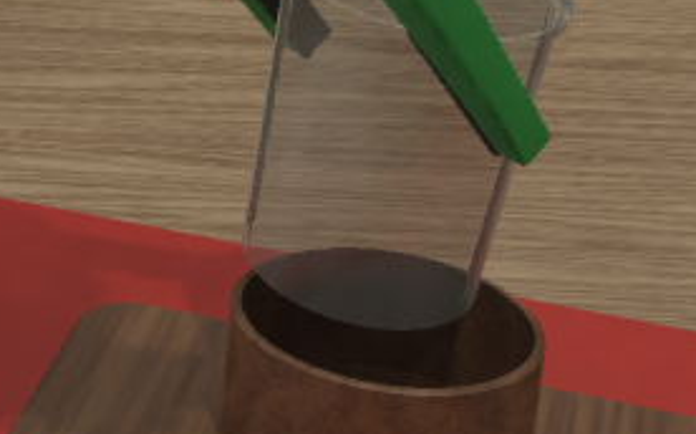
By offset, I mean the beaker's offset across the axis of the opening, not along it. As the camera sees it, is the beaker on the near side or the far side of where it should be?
the far side
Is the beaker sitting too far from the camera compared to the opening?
Yes
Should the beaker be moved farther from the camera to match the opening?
No
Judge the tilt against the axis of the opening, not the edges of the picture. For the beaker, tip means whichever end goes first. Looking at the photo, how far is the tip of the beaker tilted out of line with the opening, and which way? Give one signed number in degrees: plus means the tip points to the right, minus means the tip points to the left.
-6.1°
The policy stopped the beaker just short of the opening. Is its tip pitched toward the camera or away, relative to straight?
Its tip is pitched away from the camera.
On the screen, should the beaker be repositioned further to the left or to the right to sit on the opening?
It should be repositioned further to the right.
